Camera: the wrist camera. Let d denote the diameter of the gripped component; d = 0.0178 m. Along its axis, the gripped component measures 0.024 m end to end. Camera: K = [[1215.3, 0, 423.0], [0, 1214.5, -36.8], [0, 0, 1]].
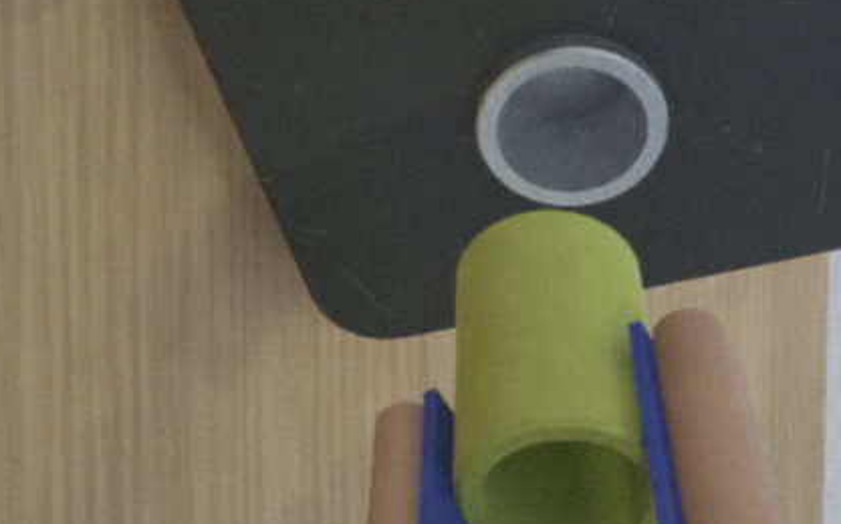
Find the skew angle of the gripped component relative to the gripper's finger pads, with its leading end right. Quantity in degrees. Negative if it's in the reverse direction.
0
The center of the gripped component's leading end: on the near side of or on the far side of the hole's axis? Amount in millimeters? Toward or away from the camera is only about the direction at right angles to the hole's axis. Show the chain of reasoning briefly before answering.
Leading end at [547, 281], hole at [571, 131]
Gap along the axis ≈ 27.9 mm
Pushed straight in, it lands at [533, 117]
Its miss has a component of 17.3 px to the near side
Scale that way ≈ 6.99 px/mm
Offset = 17.3 / 6.99 = 2.5 mm
Answer: 2.5 mm to the near side
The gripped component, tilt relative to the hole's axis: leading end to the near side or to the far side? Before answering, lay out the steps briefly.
Leading end at [547, 281]
20 mm back along its center line: [561, 453]
If it were straight, that would be at [562, 448]
The difference has a component of 4.8 px to the far side
At about 8.5 px/mm, that's 4.8 / 8.5 = 0.6 mm
Its tail end leans asin(0.6 / 20) = 2° that way, so its leading end points to the near side
Answer: Near side
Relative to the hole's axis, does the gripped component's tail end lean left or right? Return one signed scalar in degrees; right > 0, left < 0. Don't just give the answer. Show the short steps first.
Leading end at [547, 281]
20 mm back along its center line: [561, 453]
If it were straight, that would be at [562, 448]
The difference has a component of 1.7 px left
At about 12.09 px/mm, that's 1.7 / 12.09 = 0.1 mm
Its tail end leans asin(0.1 / 20) = 0° that way
Answer: 0
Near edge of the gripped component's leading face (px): [538, 211]
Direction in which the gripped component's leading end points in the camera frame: [0.03, -0.48, 0.87]
